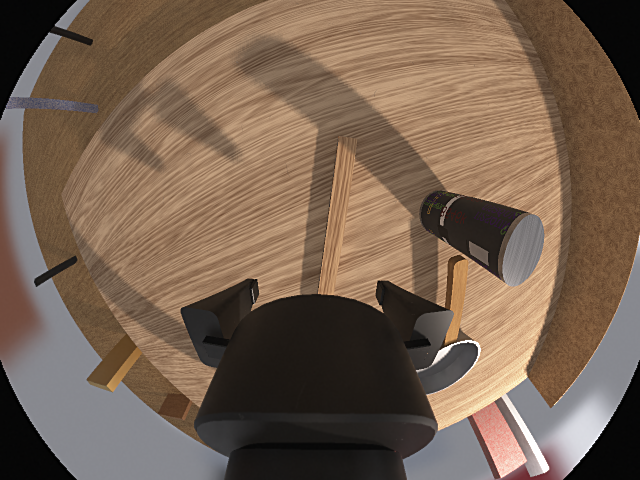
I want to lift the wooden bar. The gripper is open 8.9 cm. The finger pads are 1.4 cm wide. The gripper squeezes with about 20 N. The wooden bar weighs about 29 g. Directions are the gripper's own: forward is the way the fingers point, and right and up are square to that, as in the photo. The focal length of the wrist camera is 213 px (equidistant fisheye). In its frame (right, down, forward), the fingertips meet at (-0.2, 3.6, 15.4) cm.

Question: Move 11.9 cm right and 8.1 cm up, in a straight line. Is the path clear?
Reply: No.
